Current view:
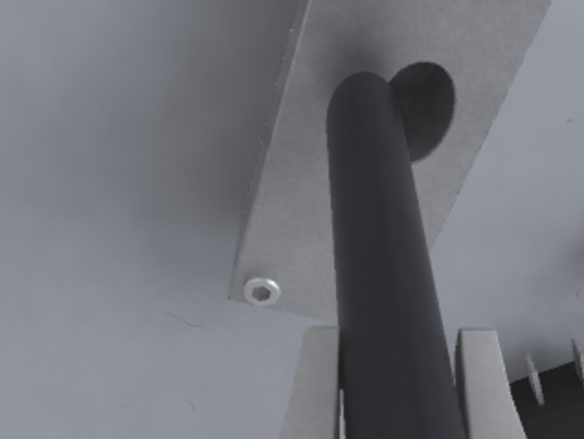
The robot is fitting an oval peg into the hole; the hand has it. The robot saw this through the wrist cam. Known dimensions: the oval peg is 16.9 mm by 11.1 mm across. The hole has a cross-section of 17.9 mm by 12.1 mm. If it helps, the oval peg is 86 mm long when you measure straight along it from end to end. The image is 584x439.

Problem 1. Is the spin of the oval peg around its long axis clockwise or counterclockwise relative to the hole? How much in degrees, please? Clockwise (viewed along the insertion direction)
counterclockwise, 18°
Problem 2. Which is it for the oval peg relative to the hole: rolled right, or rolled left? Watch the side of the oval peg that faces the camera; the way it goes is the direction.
left
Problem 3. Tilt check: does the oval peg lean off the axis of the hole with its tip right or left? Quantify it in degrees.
left, 3°
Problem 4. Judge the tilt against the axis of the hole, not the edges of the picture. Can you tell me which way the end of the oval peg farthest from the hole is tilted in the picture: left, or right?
Right
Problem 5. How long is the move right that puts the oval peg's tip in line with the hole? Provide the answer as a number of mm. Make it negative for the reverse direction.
7.4
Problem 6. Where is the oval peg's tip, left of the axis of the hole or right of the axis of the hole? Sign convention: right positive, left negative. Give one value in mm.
-7.4
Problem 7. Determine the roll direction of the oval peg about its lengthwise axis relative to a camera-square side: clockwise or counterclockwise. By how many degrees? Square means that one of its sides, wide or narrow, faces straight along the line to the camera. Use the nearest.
clockwise, 6°
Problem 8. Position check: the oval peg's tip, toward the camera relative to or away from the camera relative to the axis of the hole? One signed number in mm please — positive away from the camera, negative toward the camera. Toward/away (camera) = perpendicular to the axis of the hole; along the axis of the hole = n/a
-2.9
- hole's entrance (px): (412, 116)
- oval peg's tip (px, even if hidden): (363, 123)
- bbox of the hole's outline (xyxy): [371, 63, 454, 165]
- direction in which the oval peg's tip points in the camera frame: [-0.05, -0.69, 0.72]
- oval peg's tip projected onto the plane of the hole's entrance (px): (362, 104)
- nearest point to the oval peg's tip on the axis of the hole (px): (414, 136)
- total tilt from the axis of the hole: 3°
